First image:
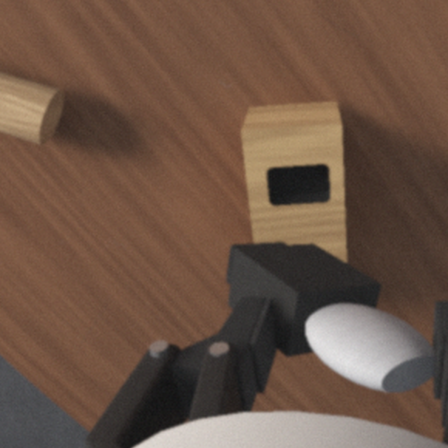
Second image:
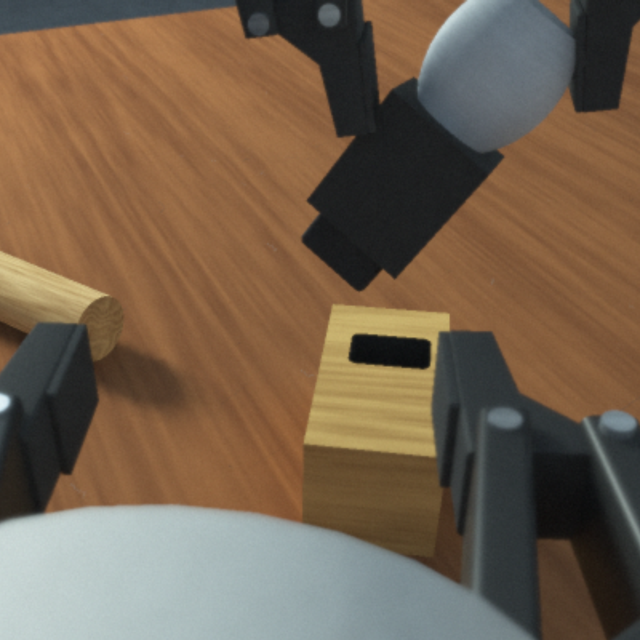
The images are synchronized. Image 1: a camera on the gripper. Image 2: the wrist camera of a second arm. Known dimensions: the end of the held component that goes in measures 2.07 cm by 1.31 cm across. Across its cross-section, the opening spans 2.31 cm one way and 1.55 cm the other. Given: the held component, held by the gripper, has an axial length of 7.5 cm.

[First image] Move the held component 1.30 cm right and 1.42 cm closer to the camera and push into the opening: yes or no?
No. Tilt the held component's back end 33° left and 6° farther from the camera, pivoting on its tip. Roll it 17° counterclockwise, as seen from its back end. Then make that move, and guide it straight in.
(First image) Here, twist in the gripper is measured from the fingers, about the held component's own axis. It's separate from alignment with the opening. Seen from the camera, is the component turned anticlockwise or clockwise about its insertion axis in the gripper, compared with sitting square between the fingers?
Clockwise
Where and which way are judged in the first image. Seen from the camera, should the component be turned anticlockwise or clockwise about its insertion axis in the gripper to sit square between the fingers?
Anticlockwise
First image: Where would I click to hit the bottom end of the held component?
(254, 261)
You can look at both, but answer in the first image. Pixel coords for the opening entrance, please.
(298, 185)
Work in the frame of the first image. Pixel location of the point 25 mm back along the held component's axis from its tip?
(296, 291)
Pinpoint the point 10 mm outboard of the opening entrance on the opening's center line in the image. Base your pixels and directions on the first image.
(298, 195)
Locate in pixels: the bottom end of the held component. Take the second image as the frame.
(337, 259)
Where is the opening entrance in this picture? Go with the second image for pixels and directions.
(390, 350)
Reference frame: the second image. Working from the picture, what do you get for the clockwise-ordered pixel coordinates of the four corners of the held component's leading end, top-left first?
(299, 240), (317, 226), (373, 276), (358, 292)
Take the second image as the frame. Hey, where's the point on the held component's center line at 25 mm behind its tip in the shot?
(397, 186)
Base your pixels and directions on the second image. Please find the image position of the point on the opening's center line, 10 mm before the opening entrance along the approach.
(392, 321)
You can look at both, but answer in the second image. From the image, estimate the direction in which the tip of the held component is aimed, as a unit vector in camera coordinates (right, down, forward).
[-0.53, 0.62, 0.58]
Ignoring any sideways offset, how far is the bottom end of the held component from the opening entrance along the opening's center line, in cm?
3.50 cm
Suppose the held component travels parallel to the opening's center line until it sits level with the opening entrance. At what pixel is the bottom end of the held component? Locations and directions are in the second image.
(333, 370)
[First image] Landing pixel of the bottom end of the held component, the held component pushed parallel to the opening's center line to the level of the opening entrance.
(261, 217)
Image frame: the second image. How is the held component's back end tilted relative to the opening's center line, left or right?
Right
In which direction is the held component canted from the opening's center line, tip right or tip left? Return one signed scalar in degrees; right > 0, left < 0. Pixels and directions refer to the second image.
-34
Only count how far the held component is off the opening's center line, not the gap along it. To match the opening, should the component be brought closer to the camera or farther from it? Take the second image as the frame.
Farther
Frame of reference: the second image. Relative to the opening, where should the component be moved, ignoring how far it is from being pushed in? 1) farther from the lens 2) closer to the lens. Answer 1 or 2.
1
